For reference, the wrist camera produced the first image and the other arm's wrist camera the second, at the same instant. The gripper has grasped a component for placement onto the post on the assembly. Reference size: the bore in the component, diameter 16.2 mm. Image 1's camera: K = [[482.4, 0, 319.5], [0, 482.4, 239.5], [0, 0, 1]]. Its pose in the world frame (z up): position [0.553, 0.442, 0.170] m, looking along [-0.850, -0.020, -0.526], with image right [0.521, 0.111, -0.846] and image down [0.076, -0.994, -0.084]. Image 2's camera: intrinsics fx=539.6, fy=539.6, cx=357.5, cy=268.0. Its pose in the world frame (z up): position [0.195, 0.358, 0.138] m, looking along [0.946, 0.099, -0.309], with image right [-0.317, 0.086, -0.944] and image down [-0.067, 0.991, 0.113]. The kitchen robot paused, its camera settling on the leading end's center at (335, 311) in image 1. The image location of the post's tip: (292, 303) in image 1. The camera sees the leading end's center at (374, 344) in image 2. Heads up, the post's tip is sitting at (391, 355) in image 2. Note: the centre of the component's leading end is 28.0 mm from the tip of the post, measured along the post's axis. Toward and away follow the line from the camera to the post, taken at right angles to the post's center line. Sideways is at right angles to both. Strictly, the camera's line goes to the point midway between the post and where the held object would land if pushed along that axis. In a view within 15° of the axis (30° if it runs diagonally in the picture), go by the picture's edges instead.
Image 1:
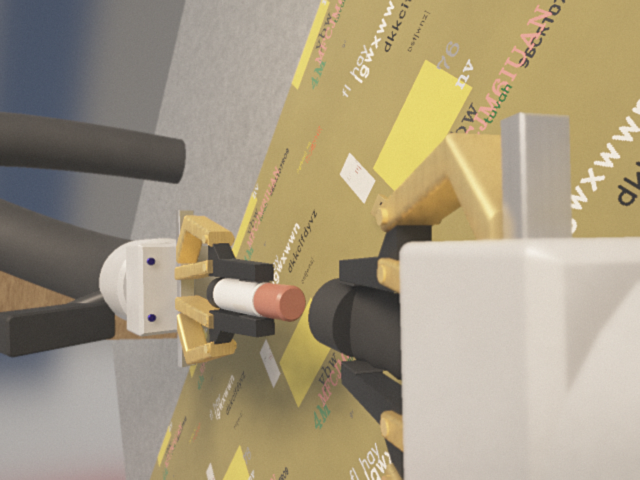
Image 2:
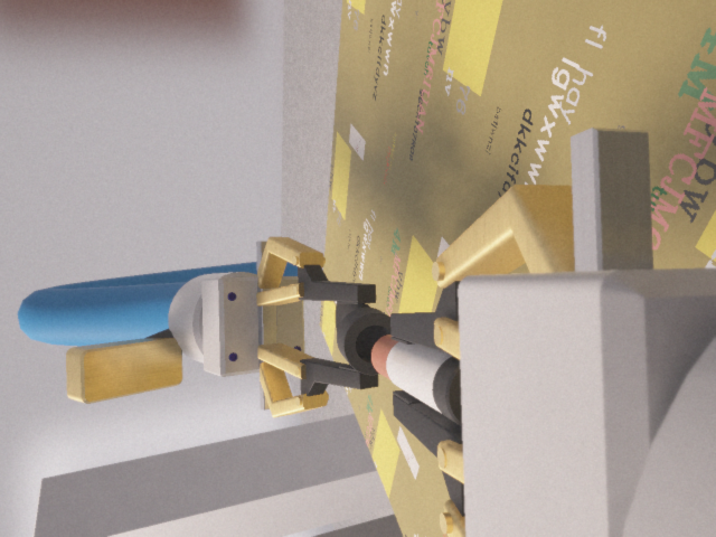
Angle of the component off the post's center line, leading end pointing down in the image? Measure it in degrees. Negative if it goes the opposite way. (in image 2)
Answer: 7
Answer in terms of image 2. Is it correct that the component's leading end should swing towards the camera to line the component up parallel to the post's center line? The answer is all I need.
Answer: yes
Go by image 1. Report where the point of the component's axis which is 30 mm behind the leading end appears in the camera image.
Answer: (391, 332)
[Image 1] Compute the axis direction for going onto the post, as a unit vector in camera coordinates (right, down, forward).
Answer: [-0.59, 0.02, 0.80]
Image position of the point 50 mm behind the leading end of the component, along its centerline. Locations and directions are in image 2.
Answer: (348, 320)
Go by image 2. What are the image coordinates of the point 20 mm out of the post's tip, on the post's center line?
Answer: (376, 348)
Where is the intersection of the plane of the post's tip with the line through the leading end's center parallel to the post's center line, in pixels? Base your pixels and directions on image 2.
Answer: (394, 352)
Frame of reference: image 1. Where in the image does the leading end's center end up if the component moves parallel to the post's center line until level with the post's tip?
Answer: (295, 305)
